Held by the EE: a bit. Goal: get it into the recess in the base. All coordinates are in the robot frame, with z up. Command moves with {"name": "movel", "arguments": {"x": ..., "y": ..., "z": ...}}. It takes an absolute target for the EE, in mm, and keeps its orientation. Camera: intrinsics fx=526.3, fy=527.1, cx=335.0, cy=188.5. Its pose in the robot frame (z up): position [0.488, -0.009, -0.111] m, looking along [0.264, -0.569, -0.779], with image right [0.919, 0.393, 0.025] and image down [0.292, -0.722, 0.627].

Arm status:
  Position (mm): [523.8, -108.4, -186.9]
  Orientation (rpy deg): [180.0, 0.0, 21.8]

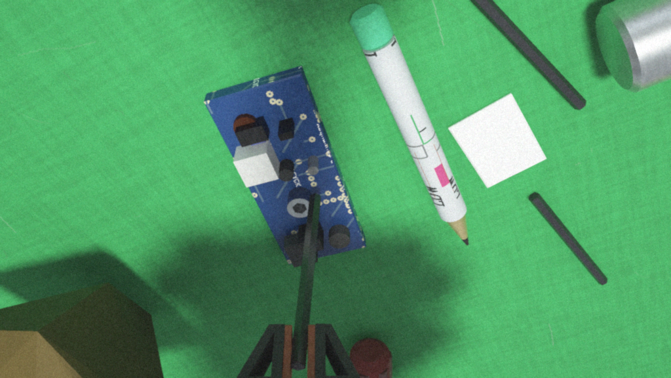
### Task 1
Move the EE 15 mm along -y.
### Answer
{"name": "movel", "arguments": {"x": 523.8, "y": -123.4, "z": -186.9}}
